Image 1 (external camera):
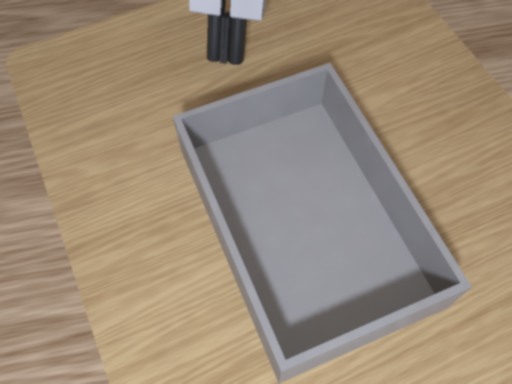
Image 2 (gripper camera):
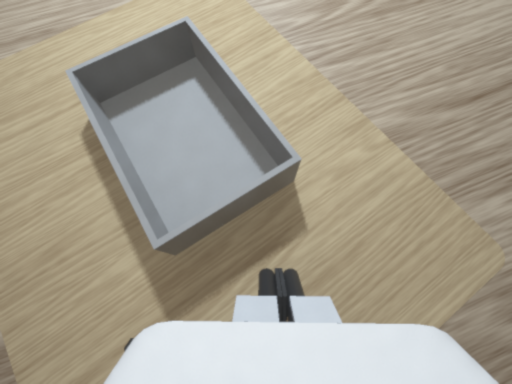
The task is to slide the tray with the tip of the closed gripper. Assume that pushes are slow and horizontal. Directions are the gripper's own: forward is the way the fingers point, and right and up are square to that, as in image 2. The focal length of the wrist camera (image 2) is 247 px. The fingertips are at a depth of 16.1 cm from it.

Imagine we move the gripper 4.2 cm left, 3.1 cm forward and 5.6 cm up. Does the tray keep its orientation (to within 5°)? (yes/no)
yes

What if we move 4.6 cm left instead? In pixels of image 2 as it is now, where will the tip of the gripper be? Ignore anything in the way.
[207, 278]
